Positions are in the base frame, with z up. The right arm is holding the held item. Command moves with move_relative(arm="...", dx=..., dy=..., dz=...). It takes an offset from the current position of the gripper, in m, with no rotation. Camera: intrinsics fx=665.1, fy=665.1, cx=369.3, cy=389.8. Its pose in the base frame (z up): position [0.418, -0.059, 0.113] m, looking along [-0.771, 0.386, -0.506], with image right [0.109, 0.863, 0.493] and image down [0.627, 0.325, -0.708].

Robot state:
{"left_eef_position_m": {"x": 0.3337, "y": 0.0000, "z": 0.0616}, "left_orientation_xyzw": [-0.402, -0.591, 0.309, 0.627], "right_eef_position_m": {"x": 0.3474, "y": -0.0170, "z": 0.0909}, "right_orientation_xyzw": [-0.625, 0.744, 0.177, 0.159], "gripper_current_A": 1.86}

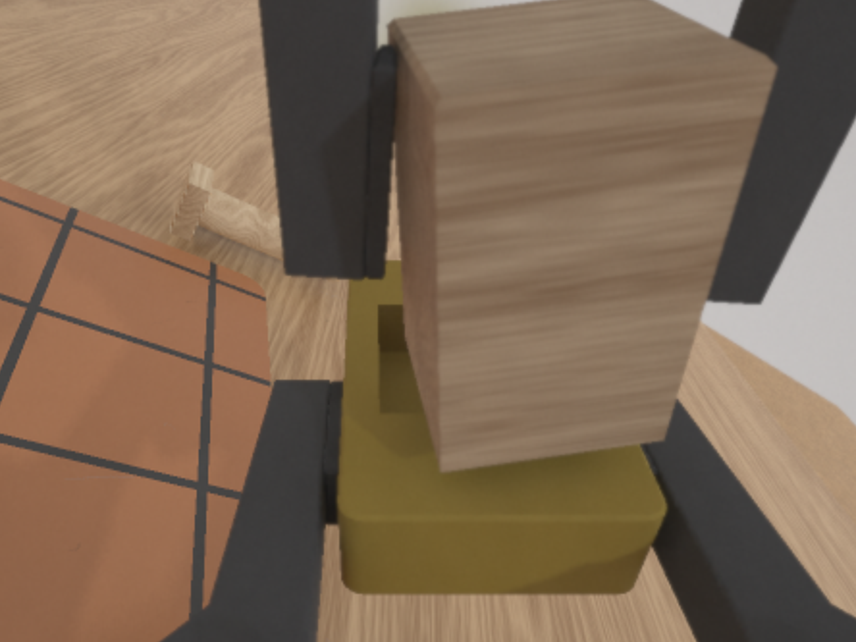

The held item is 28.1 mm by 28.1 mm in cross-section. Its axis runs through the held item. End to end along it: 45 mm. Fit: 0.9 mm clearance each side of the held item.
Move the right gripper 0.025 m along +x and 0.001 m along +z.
move_relative(arm="right", dx=0.0250, dy=0.0000, dz=0.0010)
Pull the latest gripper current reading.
1.86 A
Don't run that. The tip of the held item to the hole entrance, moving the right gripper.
move_relative(arm="right", dx=-0.0154, dy=-0.0001, dz=-0.0059)
